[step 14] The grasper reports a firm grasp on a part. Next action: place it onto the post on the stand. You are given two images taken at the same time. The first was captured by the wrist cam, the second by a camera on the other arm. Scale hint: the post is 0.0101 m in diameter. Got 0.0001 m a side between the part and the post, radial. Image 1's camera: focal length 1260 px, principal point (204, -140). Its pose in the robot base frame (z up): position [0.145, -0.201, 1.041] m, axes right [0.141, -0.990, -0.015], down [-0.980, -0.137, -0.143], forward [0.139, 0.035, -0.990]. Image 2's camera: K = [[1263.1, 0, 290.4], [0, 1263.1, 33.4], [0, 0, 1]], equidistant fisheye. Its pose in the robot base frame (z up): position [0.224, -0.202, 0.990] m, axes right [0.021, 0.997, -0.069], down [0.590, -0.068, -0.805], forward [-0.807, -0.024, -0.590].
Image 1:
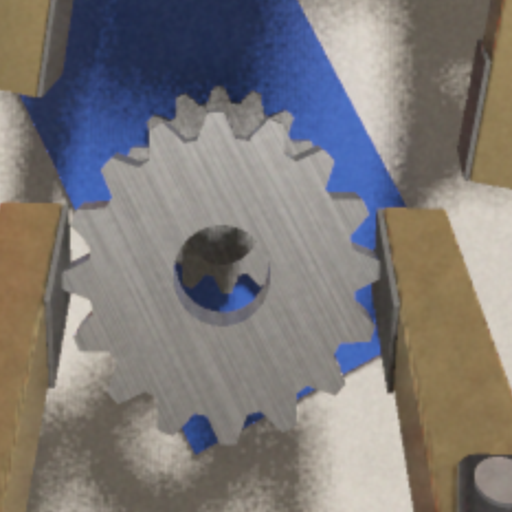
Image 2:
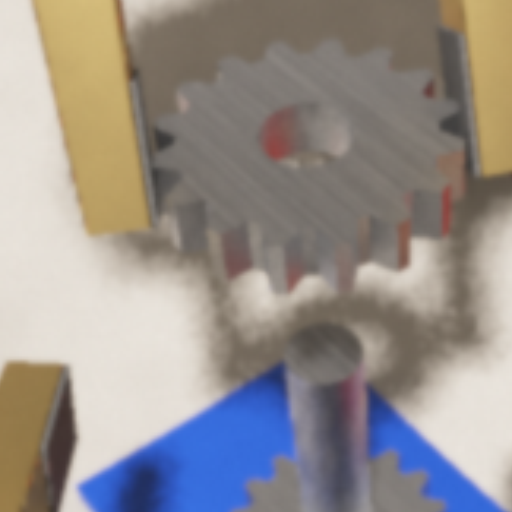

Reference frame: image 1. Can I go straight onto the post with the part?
Yes. It's lined up and straight, so slide it straight on.
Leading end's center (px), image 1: (222, 263)
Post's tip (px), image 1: (222, 225)
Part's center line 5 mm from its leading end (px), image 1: (221, 271)
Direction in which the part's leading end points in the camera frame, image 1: [0.02, 0.14, 0.99]
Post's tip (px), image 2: (324, 352)
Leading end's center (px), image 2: (310, 181)
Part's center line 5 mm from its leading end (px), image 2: (307, 148)
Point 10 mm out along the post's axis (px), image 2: (319, 301)
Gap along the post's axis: 30 mm
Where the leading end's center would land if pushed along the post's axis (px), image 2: (323, 353)
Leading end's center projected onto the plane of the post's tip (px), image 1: (222, 225)
